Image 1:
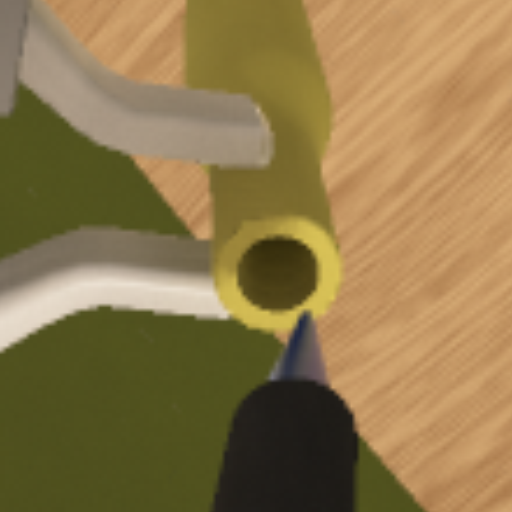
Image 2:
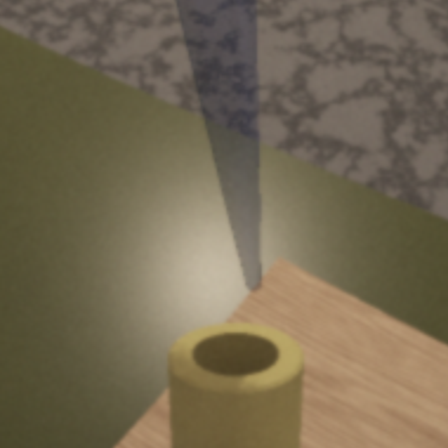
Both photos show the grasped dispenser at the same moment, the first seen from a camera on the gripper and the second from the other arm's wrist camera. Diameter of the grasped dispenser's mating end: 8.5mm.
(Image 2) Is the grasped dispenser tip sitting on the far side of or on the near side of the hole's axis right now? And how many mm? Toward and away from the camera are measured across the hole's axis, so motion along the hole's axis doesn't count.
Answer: Far side, 3.4 mm

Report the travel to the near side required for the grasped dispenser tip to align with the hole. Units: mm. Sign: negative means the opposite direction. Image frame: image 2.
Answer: 3.4

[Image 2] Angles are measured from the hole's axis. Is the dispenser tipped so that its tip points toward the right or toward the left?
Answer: Its tip points toward the right.

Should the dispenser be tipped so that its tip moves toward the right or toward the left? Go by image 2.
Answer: Its tip should move toward the left.

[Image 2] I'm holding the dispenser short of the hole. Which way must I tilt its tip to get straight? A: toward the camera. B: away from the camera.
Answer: A

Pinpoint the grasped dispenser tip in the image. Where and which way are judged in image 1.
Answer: [306, 317]

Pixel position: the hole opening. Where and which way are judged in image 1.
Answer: [278, 274]

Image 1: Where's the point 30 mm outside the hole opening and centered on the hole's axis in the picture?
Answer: [293, 390]

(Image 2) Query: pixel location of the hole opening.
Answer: [235, 353]

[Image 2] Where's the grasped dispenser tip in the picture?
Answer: [254, 287]

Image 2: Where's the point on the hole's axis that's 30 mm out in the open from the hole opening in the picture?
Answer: [235, 96]

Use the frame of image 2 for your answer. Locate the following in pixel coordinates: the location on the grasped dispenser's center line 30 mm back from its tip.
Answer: [220, 34]

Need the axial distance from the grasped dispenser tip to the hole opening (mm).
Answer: 6.9 mm

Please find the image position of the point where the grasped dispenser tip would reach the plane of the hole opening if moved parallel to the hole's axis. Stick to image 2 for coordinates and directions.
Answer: [253, 338]

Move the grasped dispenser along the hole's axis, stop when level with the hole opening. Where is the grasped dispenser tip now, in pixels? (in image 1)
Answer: [302, 293]
